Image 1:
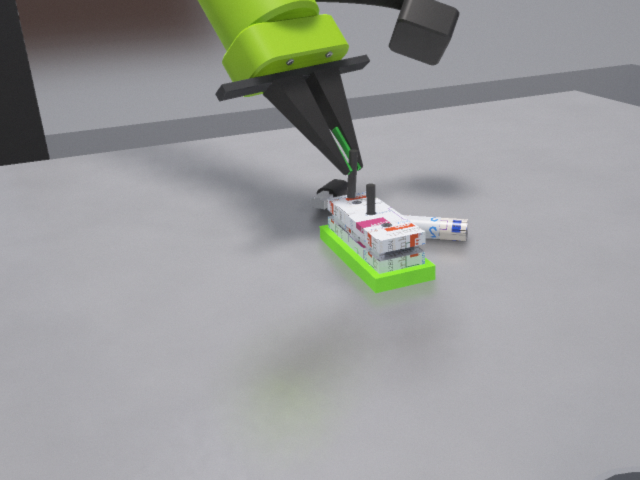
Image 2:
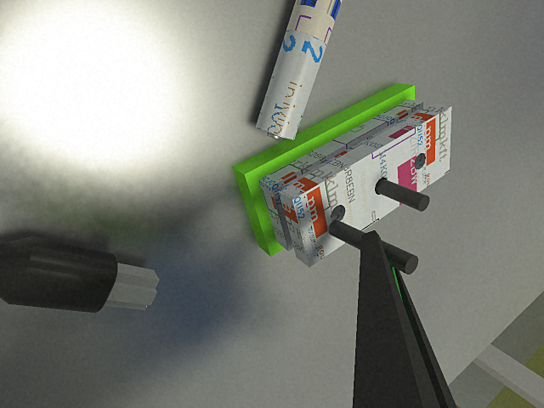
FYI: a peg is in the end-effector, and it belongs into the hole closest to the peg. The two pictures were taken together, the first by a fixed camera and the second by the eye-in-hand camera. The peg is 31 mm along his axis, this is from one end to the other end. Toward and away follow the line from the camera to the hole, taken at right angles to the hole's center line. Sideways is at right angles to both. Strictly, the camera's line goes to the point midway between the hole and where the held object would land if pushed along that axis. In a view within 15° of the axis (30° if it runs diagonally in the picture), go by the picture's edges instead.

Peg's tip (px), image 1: [351, 197]
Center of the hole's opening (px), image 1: [356, 202]
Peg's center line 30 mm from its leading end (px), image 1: [353, 152]
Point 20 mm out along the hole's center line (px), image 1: [356, 172]
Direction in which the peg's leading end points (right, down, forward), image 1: [-0.03, 0.92, 0.40]
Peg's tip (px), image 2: [334, 227]
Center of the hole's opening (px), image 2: [338, 213]
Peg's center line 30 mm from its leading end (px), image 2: [408, 263]
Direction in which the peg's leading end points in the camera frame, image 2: [-0.54, -0.28, 0.79]
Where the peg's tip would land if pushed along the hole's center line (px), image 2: [329, 224]
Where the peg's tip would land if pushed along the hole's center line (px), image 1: [351, 201]
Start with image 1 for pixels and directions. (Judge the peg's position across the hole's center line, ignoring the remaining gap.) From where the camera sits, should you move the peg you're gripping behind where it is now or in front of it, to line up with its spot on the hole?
In front
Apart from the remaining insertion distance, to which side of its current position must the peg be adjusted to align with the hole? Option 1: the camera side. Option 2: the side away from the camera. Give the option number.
1
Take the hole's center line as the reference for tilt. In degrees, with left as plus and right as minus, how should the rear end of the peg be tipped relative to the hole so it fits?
+5°
